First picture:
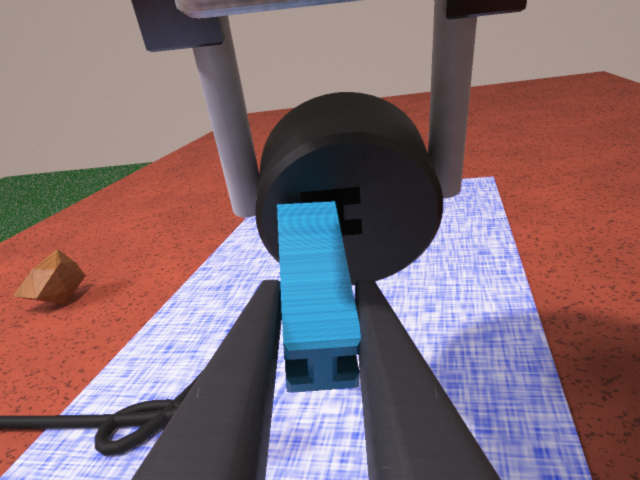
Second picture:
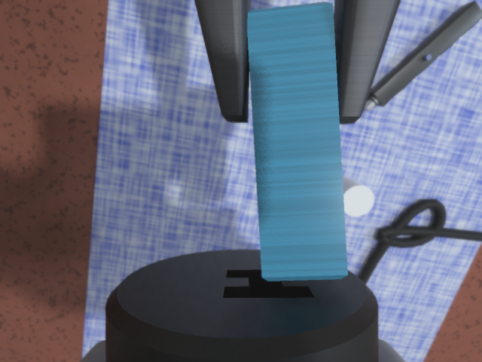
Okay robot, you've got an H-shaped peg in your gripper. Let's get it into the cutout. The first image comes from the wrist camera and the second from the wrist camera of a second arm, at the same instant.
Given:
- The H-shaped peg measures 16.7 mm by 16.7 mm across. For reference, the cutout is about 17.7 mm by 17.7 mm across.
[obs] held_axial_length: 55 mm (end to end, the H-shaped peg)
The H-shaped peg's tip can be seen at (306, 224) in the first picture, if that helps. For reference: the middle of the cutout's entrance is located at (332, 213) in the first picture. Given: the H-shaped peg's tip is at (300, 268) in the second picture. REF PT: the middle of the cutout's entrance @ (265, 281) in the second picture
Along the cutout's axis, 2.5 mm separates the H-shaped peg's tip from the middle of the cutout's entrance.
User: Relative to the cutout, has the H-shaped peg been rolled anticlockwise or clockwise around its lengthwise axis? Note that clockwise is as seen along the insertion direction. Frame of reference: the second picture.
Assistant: clockwise
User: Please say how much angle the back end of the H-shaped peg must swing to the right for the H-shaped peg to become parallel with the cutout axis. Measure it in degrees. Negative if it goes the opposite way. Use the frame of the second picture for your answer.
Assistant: 3
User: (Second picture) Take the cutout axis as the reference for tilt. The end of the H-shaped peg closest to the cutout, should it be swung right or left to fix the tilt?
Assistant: It should be swung left.
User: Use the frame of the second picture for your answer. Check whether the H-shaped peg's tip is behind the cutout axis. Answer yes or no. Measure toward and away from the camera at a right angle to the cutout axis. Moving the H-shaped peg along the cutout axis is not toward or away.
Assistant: yes
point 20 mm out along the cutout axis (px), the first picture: (335, 256)
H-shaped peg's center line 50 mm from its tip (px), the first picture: (321, 353)
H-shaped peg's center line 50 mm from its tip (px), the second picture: (287, 45)
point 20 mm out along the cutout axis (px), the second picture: (264, 191)
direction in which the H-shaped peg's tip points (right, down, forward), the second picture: [0.06, 1.00, 0.02]
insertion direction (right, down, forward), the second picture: [0.00, 1.00, 0.01]
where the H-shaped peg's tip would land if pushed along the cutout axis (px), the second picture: (300, 280)
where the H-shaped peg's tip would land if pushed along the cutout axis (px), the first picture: (306, 219)
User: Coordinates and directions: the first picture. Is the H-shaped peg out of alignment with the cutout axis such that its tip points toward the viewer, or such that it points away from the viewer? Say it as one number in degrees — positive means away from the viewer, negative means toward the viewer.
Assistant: 1
